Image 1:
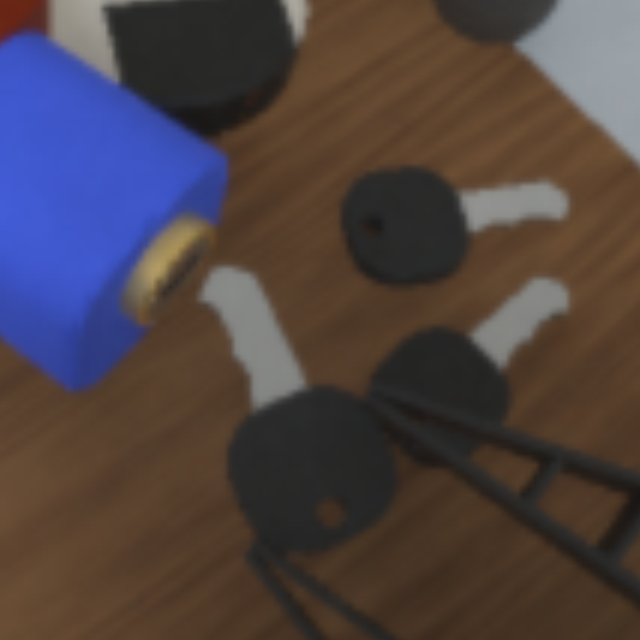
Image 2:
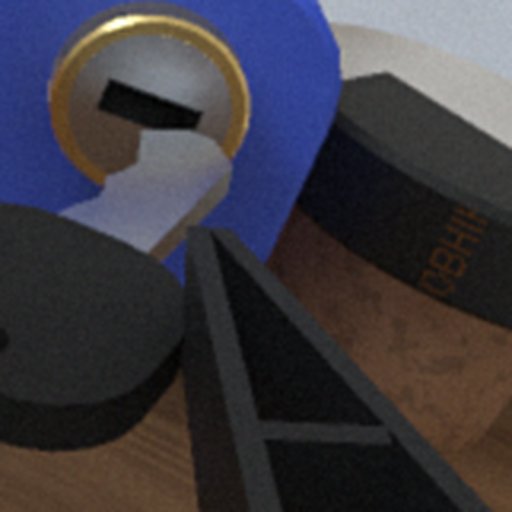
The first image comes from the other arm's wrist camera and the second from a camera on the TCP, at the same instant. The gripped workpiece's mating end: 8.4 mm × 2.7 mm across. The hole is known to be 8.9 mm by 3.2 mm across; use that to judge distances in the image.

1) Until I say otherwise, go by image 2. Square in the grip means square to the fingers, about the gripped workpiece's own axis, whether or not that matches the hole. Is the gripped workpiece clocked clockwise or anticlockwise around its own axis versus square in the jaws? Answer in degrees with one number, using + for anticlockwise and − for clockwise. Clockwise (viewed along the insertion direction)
-7

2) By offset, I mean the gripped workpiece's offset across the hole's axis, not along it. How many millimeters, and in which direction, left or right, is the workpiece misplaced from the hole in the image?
3.6 mm, right

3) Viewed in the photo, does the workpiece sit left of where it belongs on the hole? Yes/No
No

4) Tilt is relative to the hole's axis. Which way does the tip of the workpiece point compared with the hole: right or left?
Right

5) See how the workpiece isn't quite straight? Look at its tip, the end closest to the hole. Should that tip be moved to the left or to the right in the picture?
Left

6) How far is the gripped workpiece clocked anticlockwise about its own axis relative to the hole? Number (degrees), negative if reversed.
13

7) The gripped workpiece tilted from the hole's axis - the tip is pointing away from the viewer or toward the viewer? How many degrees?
Away, 6°

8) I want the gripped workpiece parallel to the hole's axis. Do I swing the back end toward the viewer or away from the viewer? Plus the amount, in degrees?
Away, 6°

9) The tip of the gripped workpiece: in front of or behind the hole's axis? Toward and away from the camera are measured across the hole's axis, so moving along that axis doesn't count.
Behind
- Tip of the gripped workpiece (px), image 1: (217, 271)
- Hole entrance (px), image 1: (179, 277)
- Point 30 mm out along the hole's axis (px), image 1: (354, 402)
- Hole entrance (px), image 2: (149, 110)
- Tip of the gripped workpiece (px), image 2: (198, 148)
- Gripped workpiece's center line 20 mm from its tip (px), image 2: (94, 248)
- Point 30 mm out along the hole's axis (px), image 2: (177, 292)
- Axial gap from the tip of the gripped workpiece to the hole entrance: 3.5 mm
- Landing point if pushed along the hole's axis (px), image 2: (194, 130)
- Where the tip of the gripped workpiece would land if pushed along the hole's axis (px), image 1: (198, 257)
